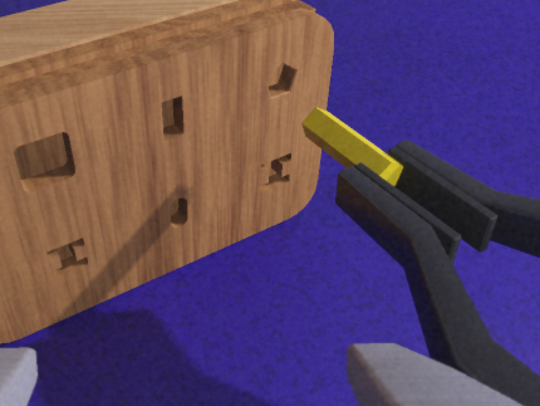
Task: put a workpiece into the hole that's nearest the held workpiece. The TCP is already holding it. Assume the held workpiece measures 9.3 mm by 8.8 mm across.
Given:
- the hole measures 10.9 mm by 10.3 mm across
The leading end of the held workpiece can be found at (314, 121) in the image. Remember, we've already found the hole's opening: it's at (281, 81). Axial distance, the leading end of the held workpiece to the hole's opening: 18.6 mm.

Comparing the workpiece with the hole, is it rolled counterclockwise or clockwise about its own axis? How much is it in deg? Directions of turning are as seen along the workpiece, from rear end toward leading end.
2.7° counterclockwise
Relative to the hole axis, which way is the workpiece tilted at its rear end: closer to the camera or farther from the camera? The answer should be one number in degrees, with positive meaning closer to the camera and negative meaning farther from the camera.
-0.4
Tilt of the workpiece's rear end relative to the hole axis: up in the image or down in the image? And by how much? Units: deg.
0.8° down
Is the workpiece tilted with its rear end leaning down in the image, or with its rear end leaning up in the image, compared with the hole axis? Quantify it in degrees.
0.8° down
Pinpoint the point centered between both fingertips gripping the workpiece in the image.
(371, 171)
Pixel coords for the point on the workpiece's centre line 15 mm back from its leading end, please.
(349, 148)
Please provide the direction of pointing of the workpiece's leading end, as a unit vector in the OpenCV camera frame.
[-0.50, -0.56, 0.67]
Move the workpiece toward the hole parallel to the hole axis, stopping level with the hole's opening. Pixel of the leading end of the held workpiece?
(275, 93)
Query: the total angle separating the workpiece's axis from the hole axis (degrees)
0.9
